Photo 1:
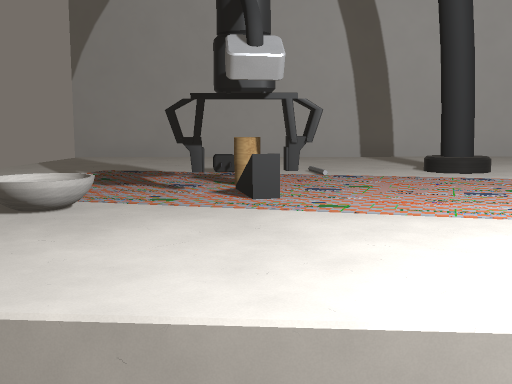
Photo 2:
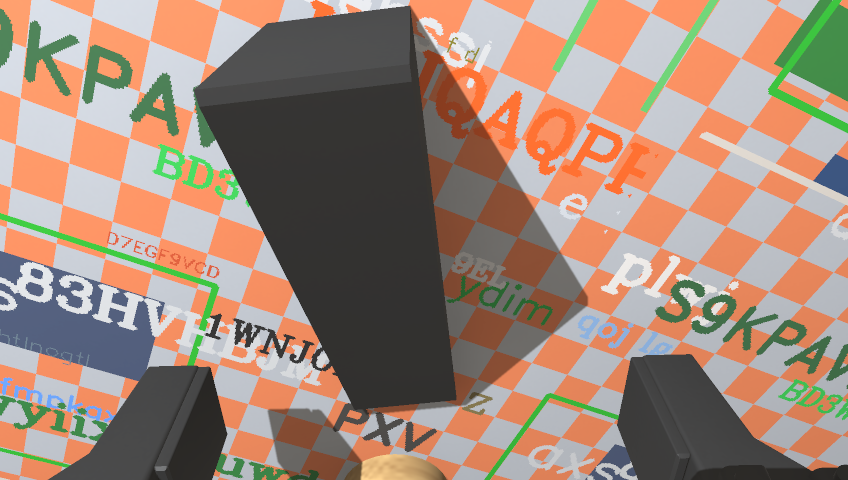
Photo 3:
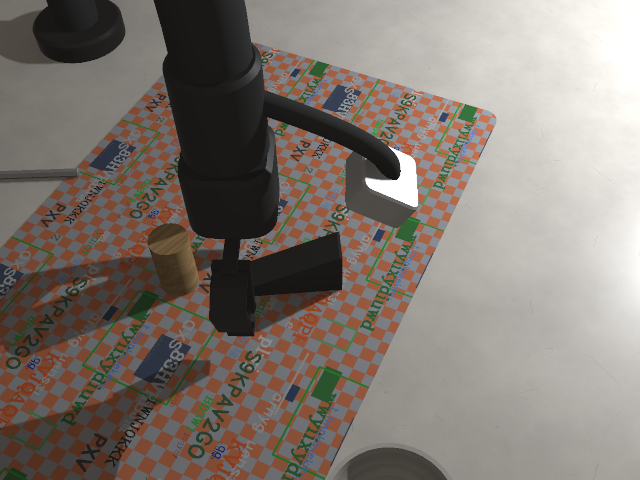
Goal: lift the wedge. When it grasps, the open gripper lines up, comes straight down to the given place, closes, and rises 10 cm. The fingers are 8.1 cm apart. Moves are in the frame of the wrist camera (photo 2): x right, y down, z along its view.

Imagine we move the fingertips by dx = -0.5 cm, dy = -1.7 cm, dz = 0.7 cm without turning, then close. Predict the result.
It's held firmly, and lifts cleanly.
